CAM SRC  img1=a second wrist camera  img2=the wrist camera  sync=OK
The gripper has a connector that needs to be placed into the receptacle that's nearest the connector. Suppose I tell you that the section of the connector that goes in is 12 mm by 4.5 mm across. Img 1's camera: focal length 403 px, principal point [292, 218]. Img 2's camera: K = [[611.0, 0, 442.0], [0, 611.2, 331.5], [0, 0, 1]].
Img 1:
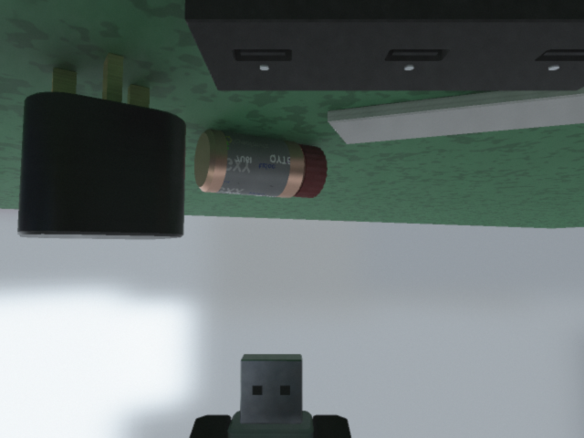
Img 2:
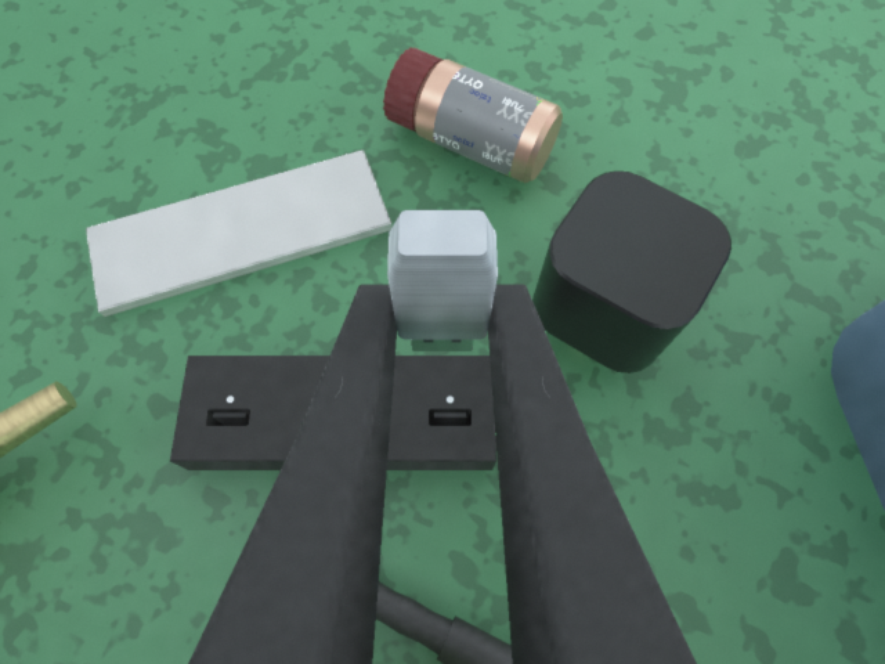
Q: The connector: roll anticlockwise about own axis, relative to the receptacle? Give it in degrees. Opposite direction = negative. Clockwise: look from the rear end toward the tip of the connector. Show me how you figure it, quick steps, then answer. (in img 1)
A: Across its tip, its midline runs from [241, 356] to [302, 356]
Matched to the receptacle, that would run from [241, 356] to [302, 356]
So it's rolled about 0°
Answer: 0
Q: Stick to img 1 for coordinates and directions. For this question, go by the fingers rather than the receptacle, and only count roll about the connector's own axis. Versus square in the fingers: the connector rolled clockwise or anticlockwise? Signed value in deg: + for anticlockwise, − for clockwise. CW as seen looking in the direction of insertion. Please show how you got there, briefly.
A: Across its tip, its midline runs from [241, 356] to [302, 356]
Square in the fingers, that would run from [241, 356] to [302, 356]
So it's rolled about 0°
Answer: 0
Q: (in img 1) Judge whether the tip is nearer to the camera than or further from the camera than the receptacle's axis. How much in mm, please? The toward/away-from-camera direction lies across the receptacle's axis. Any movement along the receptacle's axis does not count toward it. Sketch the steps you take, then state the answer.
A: Img 1: tip at [271, 356], receptacle at [262, 55]
Img 2: tip at [442, 341], receptacle at [450, 417]
Let g be the gap along the axis, d the offset away from img 1's camera, and s the offset to the right in img 1
s ≈ 2.2 mm
In img 1 it looks 55.3 mm out along the axis: 0.9 g + 0.45 d - 0.01 s = 55.3
In img 2 it looks 15.0 mm out along the axis: 0.26 g + 0.97 d + 0.01 s = 15.0
Solving: g = 62.1 mm, d = -1.2 mm
Answer: nearer, 1.2 mm
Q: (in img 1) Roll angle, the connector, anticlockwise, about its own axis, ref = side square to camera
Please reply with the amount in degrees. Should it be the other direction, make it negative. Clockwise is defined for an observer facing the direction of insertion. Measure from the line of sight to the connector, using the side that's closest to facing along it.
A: +3
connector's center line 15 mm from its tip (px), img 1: [271, 435]
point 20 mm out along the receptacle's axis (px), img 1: [262, 147]
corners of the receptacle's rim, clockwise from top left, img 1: [231, 49], [292, 49], [292, 60], [234, 60]
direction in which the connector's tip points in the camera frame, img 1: [0.00, -1.00, 0.08]
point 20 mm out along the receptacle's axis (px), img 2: [451, 397]
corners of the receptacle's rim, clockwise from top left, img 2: [428, 409], [471, 409], [471, 425], [428, 425]
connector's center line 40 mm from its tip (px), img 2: [442, 233]
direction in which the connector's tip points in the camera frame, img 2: [0.00, 0.39, 0.92]
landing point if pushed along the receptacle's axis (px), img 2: [442, 420]
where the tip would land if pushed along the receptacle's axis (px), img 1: [273, 53]
